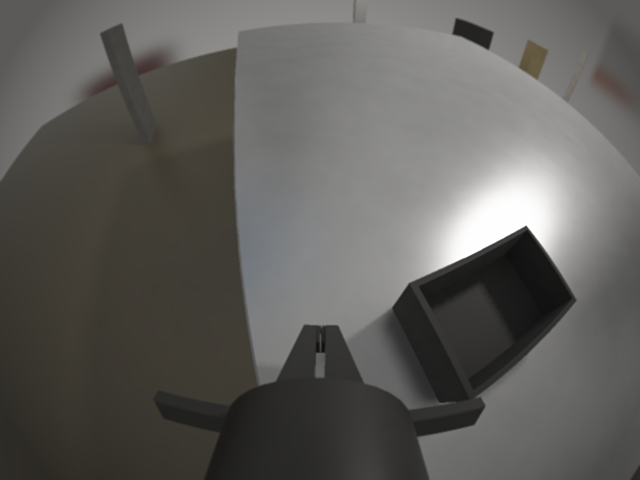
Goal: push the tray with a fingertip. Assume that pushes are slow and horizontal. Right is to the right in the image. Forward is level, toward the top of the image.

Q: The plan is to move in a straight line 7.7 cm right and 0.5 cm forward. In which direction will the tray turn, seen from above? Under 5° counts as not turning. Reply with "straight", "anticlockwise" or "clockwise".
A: straight

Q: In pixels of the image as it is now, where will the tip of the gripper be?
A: (447, 316)

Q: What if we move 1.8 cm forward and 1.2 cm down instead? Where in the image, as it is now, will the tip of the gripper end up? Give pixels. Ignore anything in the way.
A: (320, 308)

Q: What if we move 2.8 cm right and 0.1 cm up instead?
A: (371, 329)
